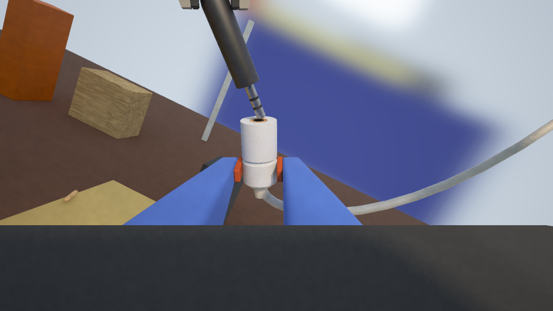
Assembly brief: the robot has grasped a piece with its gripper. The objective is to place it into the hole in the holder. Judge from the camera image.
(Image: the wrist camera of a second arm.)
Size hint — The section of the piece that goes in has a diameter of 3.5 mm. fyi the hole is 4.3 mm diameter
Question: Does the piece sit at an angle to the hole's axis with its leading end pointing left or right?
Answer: right
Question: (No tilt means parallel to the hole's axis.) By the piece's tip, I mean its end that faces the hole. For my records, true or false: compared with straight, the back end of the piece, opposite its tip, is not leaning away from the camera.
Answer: True
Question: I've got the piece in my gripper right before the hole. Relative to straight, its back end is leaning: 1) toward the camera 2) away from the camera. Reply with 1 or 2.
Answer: 1
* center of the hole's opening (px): (258,120)
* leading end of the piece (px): (261,117)
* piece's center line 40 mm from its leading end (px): (216,6)
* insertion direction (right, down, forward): [0.00, 0.93, 0.38]
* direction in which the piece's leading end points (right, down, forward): [0.33, 0.81, 0.48]
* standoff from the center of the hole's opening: 1.4 mm
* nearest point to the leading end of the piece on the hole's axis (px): (258,116)
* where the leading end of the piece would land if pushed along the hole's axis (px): (261,121)
